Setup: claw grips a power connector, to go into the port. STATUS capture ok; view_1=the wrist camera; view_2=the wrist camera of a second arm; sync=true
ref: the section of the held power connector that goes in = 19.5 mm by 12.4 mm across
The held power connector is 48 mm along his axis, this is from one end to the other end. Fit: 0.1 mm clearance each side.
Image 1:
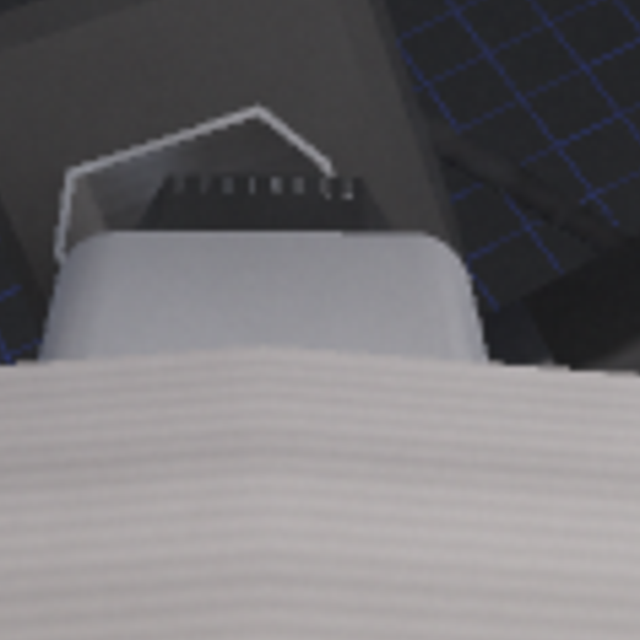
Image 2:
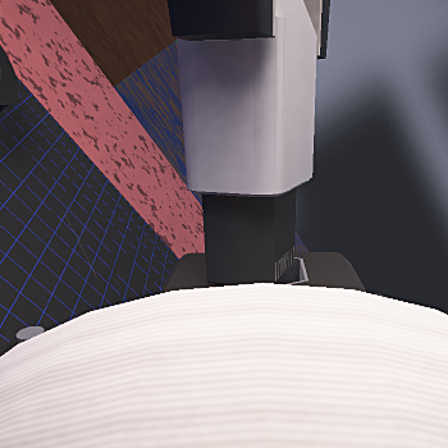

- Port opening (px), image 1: x=197, y=224
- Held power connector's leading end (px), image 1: x=264, y=255
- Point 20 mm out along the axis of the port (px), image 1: x=188, y=340
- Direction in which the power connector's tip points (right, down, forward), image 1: [-0.04, -0.48, 0.88]
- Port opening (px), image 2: x=272, y=269
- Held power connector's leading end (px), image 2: x=255, y=270
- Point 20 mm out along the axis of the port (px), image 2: x=272, y=170
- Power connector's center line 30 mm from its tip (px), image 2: x=253, y=108
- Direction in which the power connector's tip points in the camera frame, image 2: [0.00, 0.92, 0.39]
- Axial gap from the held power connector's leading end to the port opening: 1.0 mm
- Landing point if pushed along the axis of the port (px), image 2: x=255, y=275
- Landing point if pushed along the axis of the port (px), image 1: x=264, y=250
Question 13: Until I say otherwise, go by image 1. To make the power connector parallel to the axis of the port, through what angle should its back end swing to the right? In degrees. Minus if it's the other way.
0
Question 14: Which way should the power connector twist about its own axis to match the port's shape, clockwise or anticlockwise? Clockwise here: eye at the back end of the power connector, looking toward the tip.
Anticlockwise
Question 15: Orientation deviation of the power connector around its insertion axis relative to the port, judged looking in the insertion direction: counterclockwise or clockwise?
clockwise
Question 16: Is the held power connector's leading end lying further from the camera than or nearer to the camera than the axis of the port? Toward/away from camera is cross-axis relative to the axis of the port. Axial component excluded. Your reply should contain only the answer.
Further
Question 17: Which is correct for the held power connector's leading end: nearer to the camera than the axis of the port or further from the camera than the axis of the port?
Further
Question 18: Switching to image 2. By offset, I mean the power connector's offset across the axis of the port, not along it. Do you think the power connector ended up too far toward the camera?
Yes
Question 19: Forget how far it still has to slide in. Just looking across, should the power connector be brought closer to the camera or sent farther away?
farther away
